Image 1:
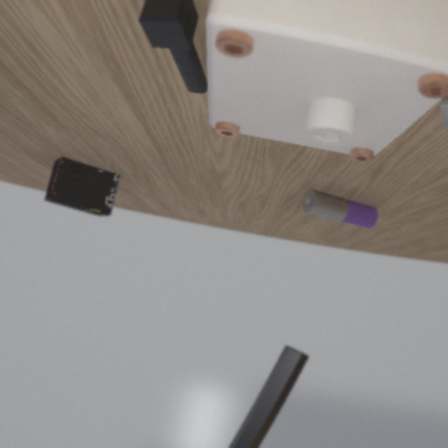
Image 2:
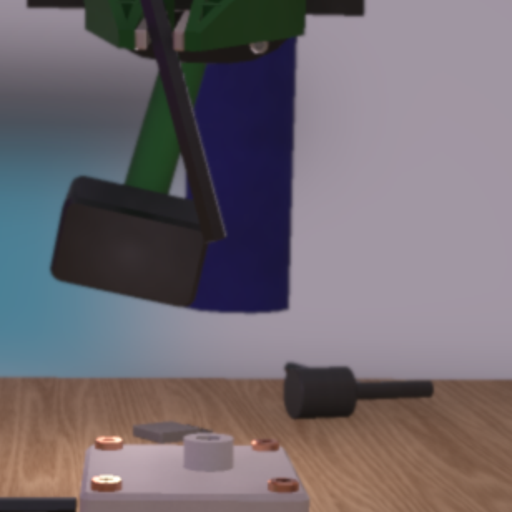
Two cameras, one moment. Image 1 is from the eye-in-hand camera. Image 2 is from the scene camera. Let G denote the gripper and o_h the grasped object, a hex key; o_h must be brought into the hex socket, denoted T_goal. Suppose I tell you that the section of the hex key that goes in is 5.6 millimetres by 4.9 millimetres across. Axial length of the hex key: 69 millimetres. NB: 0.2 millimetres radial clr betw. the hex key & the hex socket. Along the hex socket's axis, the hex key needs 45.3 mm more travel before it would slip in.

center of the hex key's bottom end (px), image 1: (297, 350)
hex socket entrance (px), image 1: (328, 137)
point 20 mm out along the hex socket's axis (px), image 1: (316, 228)
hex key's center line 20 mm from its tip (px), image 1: (251, 434)
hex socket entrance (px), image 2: (208, 437)
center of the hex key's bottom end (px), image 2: (215, 240)
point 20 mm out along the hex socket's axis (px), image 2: (210, 351)
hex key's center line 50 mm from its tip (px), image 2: (158, 23)
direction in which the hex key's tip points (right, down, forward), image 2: [0.25, 0.96, 0.12]
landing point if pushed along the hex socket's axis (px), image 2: (211, 437)
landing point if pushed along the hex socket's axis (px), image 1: (331, 137)
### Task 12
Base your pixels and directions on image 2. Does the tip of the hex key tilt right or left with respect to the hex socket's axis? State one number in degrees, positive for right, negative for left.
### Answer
16.1
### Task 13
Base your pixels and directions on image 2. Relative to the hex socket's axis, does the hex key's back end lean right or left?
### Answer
left
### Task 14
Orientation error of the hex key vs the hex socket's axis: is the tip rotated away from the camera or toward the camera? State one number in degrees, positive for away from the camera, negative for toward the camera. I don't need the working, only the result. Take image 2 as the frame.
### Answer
1.0
